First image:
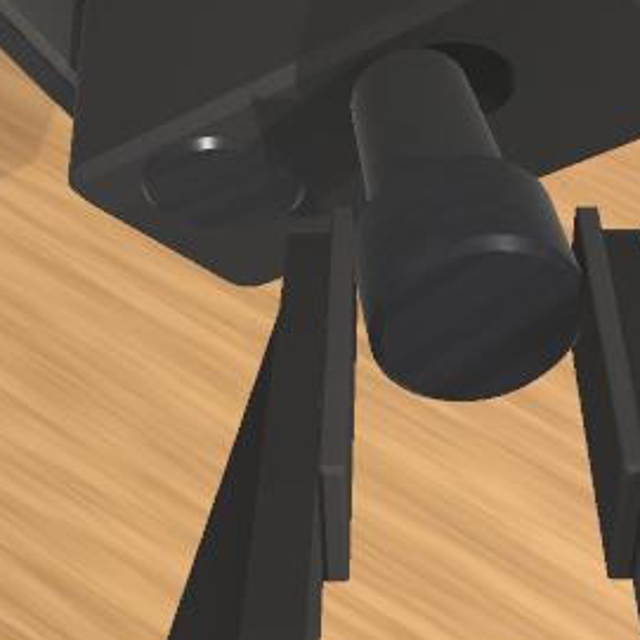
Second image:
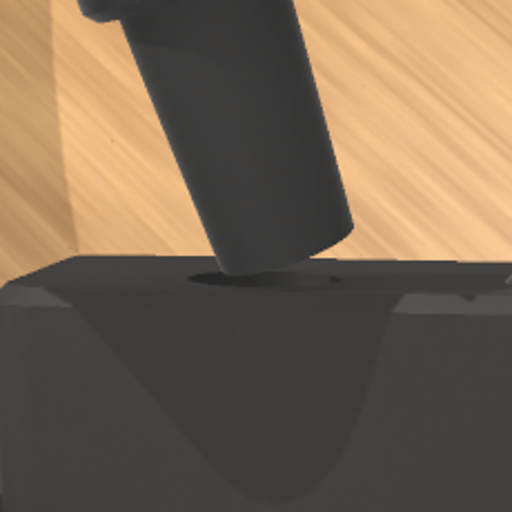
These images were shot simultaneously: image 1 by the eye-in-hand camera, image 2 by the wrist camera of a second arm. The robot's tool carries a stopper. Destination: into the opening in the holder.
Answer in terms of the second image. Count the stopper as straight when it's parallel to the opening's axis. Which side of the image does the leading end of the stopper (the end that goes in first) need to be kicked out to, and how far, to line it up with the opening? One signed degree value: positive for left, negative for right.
19°
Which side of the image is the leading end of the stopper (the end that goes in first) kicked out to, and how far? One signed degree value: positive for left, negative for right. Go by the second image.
-19°
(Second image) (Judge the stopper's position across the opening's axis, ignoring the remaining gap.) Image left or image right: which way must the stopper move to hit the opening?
Image left
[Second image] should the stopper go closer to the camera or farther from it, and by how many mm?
farther from the camera, 4.6 mm
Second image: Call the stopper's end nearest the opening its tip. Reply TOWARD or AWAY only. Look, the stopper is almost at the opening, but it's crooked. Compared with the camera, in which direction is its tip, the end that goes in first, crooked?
AWAY
